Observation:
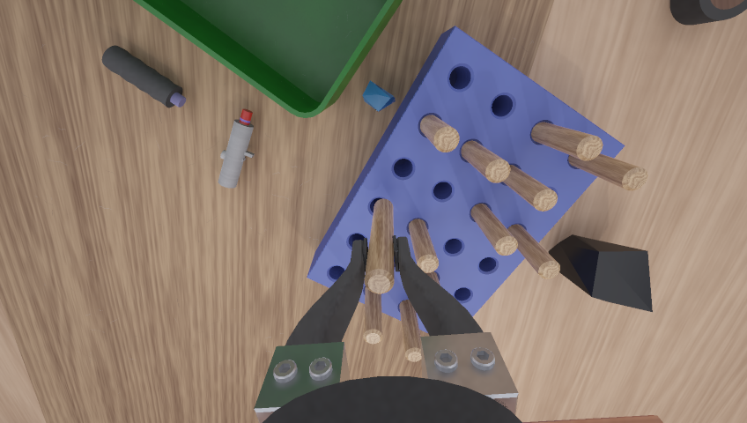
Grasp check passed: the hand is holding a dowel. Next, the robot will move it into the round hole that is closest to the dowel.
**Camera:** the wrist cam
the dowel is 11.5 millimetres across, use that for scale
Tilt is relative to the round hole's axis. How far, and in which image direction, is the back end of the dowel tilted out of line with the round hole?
3° to the left
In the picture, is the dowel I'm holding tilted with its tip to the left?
No
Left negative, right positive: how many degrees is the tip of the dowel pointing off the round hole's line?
3°
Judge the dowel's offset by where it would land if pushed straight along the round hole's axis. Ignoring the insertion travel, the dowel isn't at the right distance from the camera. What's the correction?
Move it farther from the camera.
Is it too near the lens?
Yes
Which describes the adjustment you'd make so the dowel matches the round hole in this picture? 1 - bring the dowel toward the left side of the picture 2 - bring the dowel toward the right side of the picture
1
